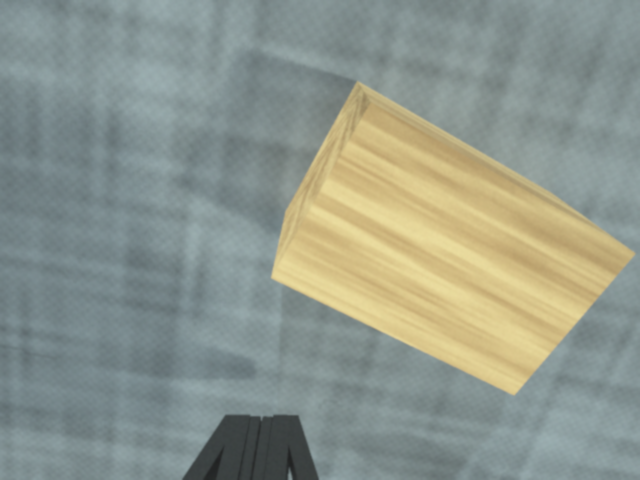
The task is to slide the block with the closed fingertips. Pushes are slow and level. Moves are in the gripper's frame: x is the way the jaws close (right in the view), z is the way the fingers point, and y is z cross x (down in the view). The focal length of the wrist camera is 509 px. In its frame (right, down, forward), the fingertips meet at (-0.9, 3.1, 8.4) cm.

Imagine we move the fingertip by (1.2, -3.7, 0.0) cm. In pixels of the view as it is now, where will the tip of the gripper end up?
(340, 212)

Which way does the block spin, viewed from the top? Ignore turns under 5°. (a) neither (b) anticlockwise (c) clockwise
c

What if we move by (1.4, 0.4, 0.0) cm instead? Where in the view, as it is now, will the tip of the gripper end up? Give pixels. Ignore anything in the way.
(347, 444)
